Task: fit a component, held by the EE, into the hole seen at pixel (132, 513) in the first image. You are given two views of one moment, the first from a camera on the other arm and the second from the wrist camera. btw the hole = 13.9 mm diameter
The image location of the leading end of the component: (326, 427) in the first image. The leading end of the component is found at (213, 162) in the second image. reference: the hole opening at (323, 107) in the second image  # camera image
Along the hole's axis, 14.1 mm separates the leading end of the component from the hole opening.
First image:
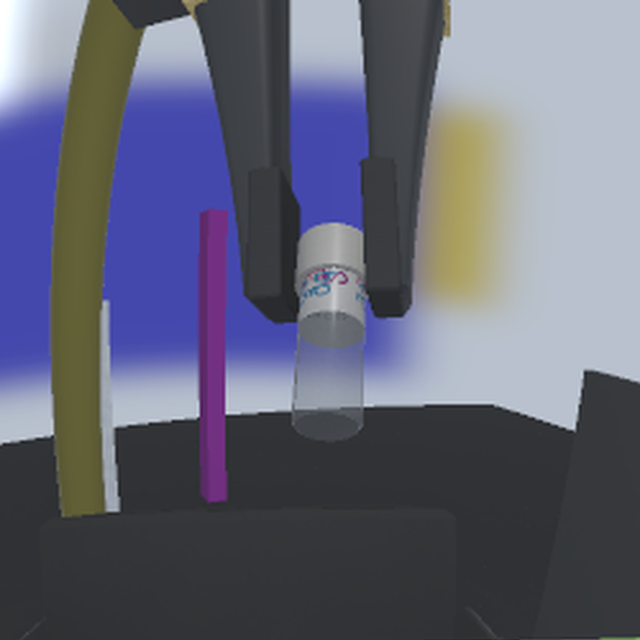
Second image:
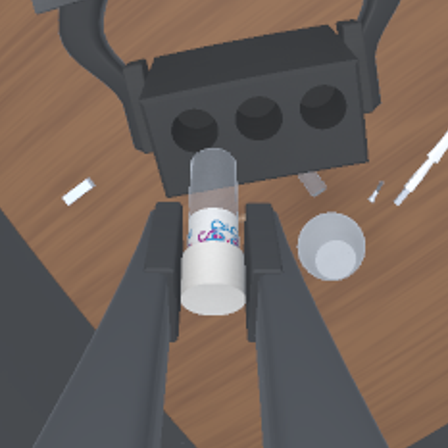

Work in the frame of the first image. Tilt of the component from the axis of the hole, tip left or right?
left

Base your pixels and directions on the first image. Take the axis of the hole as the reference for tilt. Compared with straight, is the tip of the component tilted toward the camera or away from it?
The tip is tilted 20° toward the camera.

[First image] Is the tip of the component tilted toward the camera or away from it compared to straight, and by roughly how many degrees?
Toward the camera, 20°

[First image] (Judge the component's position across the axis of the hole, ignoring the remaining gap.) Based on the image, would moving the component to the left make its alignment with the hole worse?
No

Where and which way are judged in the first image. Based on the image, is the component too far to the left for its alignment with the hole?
No

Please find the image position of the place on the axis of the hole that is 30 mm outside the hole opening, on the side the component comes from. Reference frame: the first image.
(131, 341)

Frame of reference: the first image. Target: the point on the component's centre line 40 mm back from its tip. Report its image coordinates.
(334, 258)

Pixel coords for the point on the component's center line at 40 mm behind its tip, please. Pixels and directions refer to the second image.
(213, 288)

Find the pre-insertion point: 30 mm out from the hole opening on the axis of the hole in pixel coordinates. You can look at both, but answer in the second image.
(343, 150)

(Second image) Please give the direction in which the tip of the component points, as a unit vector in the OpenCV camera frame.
[0.01, -0.81, 0.59]

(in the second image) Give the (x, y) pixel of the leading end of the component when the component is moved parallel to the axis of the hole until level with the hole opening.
(213, 141)

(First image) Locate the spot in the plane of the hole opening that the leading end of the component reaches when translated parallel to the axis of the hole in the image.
(327, 507)
